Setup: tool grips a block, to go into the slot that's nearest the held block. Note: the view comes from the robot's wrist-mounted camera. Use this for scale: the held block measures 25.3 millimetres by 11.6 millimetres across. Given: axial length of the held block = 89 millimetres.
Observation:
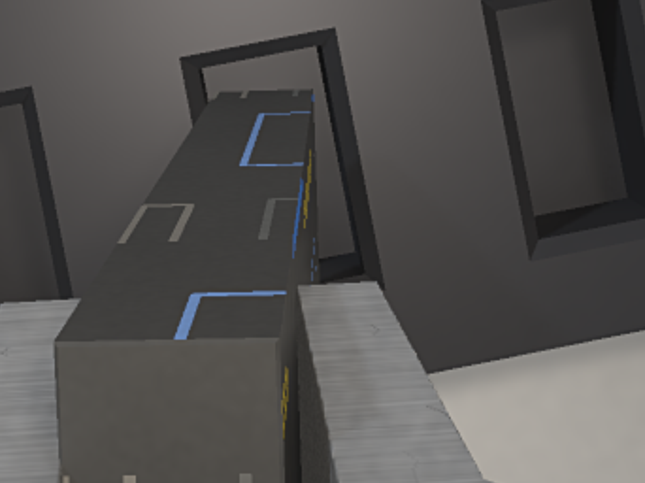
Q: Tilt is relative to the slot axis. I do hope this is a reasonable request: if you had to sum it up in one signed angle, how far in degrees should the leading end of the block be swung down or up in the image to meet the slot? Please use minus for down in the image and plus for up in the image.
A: -3°

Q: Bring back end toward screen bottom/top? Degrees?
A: Toward screen top, 3°

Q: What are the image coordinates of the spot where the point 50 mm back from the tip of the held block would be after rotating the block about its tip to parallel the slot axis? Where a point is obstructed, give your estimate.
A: [285, 302]

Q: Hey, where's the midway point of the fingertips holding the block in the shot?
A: [195, 423]

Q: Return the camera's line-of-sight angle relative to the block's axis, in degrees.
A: 13°

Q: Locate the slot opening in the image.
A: [282, 174]

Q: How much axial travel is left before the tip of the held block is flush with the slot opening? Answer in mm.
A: Can't tell exactly from nearly end-on: roughly 0 to 14 mm. A look from the side would help.

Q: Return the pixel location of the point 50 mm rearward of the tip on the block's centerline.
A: [234, 334]

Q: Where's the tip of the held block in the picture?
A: [268, 195]

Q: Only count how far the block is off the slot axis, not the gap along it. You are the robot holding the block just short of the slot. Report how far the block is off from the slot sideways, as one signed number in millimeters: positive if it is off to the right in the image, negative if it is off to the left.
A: -2.0 mm

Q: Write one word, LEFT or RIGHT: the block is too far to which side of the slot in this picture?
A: LEFT

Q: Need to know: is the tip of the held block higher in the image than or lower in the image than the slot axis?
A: lower

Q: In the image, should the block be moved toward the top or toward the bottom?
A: Top

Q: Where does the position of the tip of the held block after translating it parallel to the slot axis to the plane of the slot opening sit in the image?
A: [266, 186]

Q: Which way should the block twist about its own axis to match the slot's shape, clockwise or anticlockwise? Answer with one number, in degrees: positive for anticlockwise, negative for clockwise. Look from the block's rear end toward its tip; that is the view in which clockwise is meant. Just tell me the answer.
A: 9

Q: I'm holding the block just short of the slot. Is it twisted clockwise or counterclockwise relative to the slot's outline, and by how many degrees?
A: Clockwise, 9 degrees.
